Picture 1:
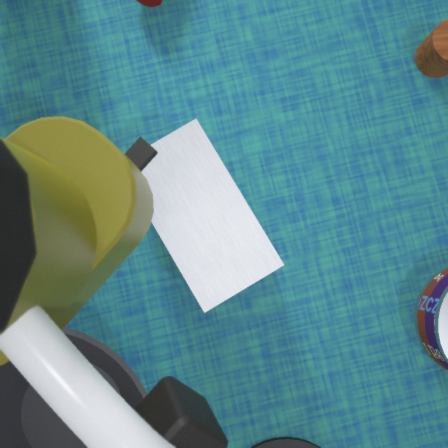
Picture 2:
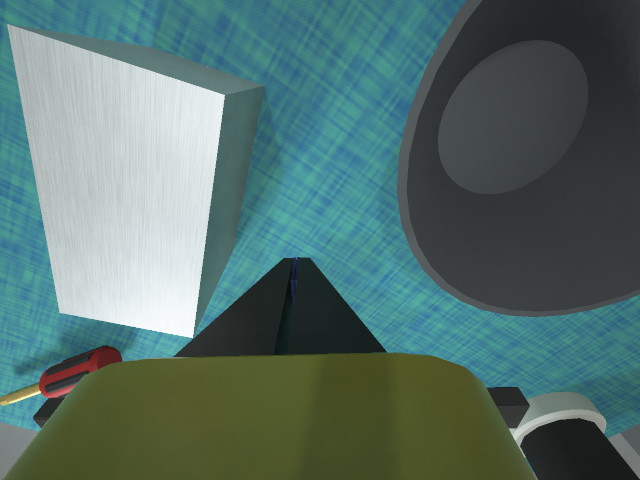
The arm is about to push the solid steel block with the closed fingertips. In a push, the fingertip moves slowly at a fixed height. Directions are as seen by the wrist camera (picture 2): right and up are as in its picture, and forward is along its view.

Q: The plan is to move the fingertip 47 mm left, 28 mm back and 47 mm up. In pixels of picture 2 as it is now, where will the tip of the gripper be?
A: [167, 153]

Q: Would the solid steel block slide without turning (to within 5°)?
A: No

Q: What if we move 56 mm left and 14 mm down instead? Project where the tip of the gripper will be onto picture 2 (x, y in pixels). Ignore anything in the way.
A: [179, 299]

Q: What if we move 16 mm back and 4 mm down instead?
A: [294, 284]
